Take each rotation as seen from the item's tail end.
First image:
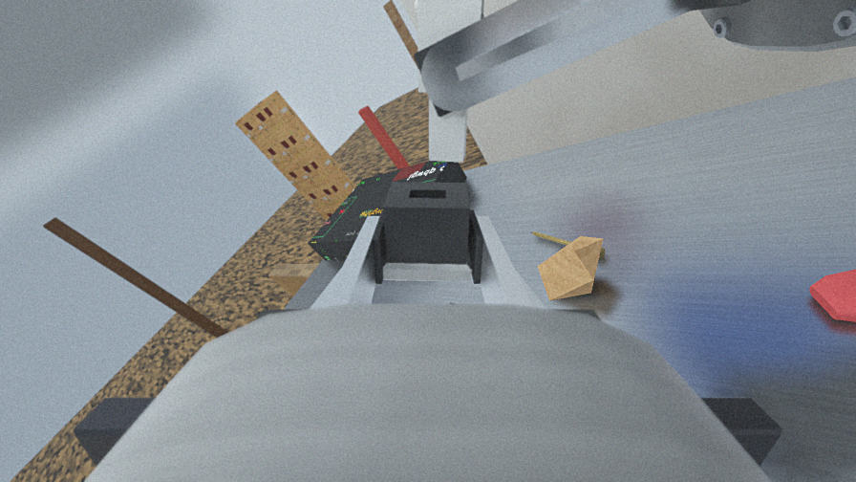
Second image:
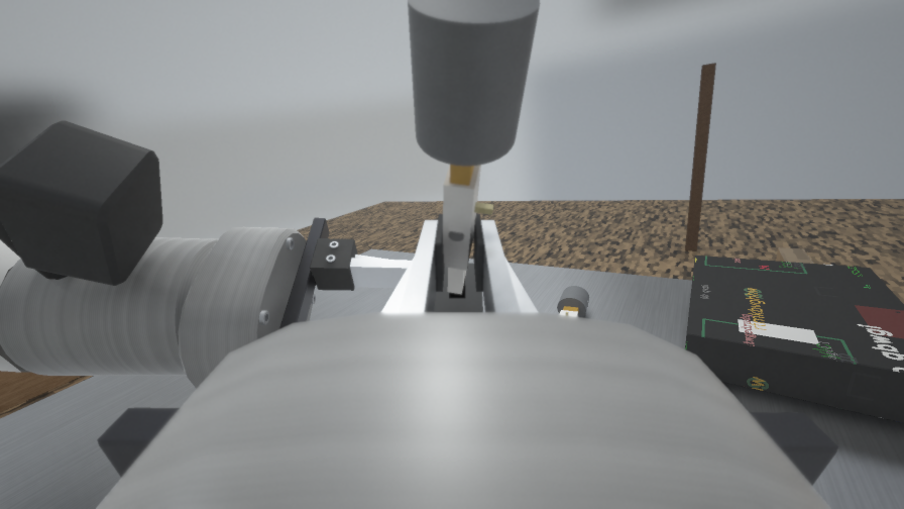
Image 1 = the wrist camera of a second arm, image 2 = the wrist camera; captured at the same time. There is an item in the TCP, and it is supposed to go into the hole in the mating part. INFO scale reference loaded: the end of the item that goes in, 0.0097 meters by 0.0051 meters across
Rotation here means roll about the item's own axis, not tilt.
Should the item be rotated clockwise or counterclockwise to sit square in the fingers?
counterclockwise
